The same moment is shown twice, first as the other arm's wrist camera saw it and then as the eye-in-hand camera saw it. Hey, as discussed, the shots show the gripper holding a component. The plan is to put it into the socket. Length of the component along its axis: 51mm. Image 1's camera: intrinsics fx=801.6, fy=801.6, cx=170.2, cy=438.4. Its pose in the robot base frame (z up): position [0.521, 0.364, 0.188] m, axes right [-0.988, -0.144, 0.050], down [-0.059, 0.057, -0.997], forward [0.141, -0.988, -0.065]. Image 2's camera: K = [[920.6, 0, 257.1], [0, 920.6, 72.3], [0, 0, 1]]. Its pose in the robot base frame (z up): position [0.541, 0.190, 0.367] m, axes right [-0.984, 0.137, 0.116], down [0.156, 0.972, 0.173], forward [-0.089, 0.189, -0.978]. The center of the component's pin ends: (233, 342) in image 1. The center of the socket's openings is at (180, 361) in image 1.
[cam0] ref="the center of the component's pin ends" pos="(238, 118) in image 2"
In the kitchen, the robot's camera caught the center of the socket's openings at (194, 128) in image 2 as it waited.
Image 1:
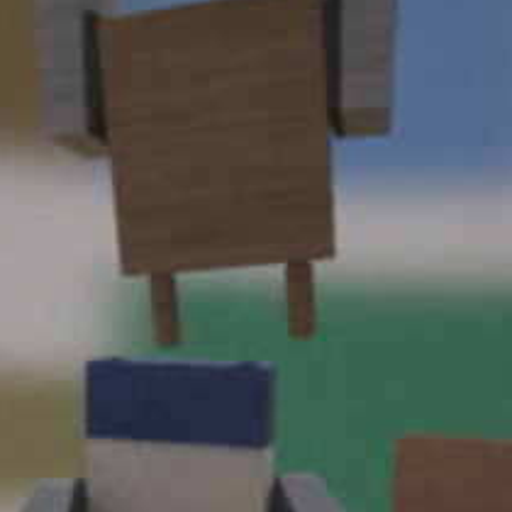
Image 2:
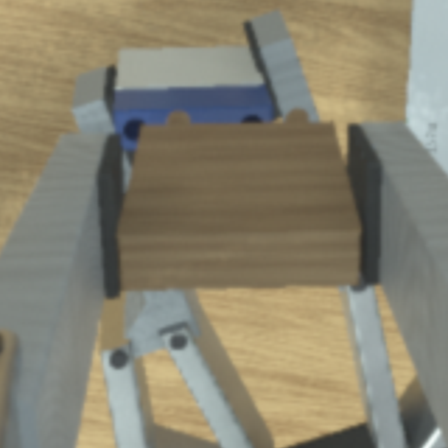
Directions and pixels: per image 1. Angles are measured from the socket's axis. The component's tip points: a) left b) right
b
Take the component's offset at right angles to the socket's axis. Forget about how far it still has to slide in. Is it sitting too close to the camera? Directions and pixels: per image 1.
No
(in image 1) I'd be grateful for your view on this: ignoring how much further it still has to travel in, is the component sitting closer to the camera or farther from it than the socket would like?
farther
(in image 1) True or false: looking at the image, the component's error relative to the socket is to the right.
True
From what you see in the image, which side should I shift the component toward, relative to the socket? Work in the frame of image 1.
The left
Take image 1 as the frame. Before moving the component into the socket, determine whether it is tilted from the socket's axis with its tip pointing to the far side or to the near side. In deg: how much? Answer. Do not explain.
Far side, 1 degree
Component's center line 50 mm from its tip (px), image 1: (210, 13)
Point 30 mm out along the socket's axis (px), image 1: (182, 171)
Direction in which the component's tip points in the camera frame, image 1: [0.09, 0.97, 0.21]
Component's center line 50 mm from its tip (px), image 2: (239, 259)
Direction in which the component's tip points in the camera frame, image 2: [-0.02, -0.35, 0.94]
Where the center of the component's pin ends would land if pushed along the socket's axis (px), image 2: (236, 112)
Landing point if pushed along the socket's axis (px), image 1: (233, 361)
